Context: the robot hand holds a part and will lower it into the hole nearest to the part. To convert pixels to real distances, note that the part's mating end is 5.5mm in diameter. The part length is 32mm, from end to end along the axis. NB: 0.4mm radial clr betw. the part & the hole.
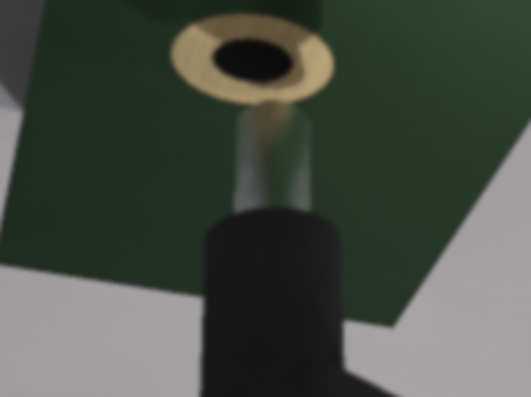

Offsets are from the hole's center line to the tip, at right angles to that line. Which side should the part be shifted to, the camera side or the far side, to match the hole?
The camera side, 3.2 mm.

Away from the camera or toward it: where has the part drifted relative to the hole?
Away from it

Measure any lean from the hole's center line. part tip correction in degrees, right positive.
5

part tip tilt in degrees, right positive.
-5

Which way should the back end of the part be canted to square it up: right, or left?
It should be canted left.

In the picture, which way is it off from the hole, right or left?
right

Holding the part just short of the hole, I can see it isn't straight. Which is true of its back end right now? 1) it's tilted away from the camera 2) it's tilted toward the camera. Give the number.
2

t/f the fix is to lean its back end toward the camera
false

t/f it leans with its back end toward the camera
true
